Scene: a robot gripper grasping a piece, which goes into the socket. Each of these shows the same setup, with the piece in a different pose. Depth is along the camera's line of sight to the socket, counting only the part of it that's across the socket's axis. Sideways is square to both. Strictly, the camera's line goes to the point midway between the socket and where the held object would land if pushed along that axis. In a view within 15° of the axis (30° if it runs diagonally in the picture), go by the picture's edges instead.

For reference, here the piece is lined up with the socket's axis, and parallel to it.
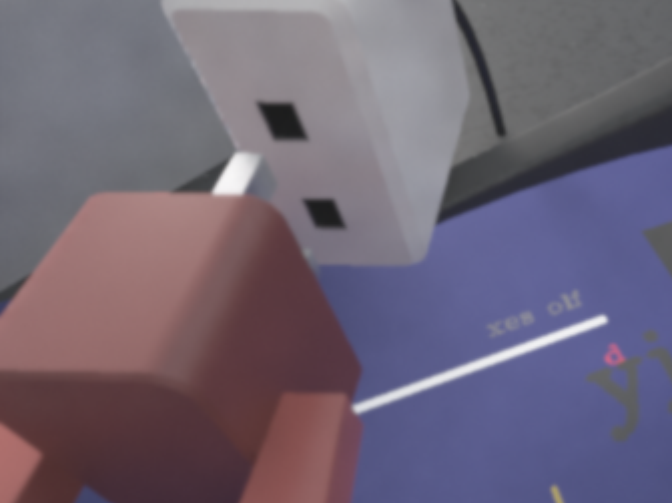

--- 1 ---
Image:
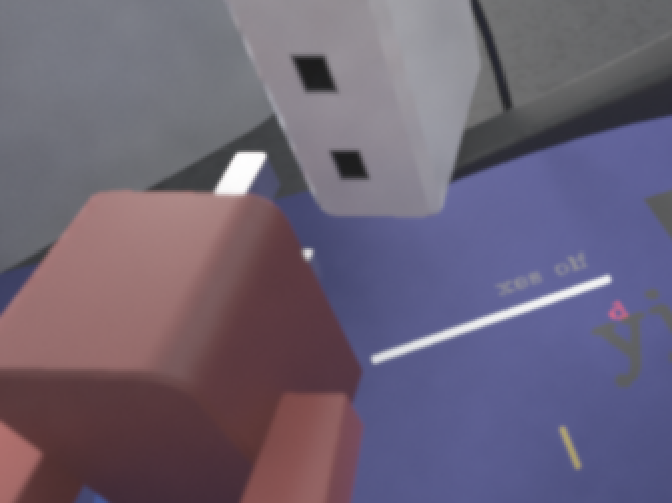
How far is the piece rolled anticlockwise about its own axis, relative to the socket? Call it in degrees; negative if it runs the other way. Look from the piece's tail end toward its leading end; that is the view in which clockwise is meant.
0
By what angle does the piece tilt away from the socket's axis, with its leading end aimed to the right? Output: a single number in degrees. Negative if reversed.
0

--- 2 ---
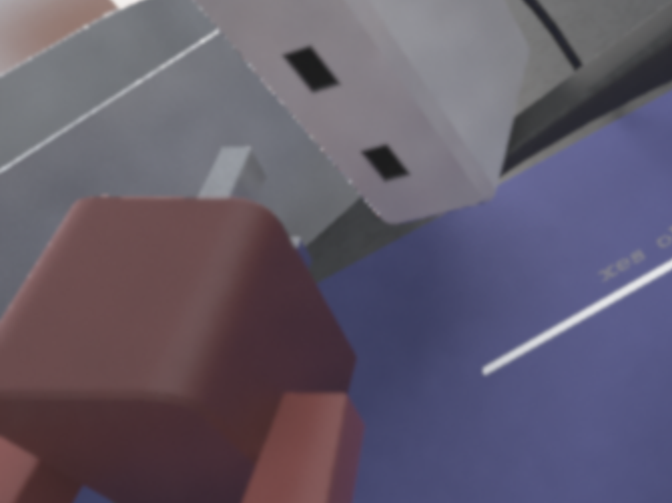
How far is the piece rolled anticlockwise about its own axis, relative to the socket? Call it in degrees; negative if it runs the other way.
-22
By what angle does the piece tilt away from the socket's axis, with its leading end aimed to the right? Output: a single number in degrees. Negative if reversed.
-6

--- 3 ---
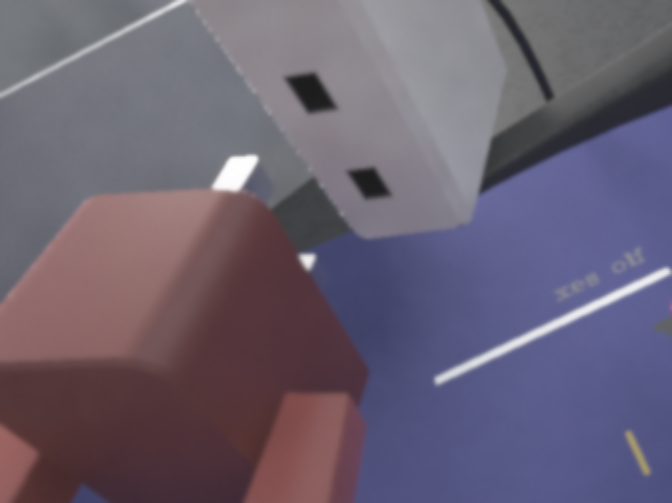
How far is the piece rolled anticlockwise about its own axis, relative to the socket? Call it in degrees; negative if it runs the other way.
-6
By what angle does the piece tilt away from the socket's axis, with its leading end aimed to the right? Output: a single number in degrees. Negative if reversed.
1

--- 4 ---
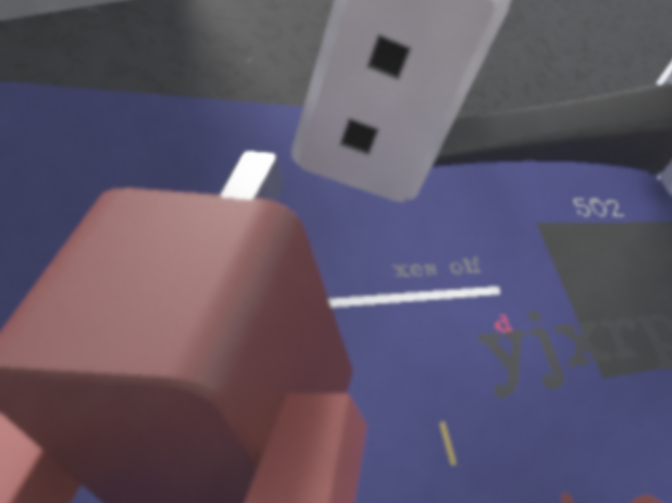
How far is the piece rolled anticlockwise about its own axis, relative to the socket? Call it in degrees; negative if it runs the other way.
23
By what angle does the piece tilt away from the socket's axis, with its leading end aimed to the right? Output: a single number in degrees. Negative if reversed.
0

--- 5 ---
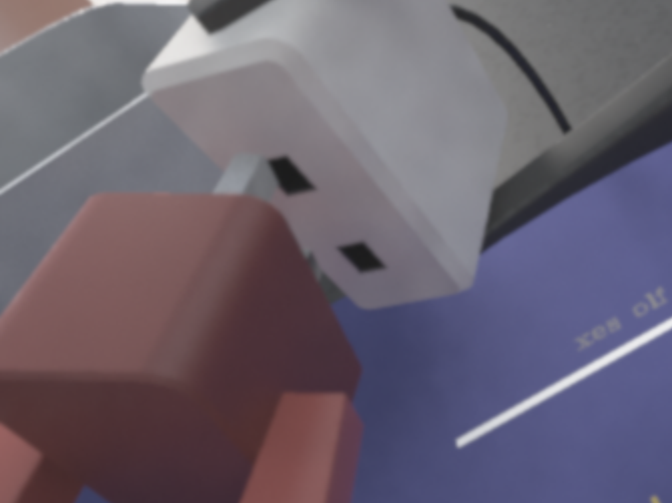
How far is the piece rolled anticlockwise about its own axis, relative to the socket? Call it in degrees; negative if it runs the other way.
-17
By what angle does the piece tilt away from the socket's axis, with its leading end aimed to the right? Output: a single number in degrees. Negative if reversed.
0
